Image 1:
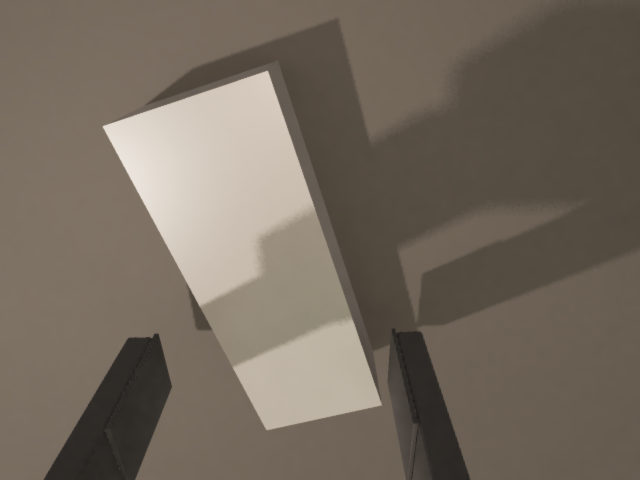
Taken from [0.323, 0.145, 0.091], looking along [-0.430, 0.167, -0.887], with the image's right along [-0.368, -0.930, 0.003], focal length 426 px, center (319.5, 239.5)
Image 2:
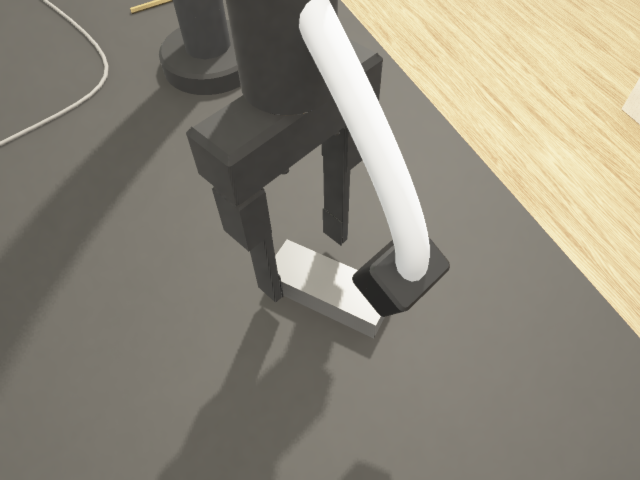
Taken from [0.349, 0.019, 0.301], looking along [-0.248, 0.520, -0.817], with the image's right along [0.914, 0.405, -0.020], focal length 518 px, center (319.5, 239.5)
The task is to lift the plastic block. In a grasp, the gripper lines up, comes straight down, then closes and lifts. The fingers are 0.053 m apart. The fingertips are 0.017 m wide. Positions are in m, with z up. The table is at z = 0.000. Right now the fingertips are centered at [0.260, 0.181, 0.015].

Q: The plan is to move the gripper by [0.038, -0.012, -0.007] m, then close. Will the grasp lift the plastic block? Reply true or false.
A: true
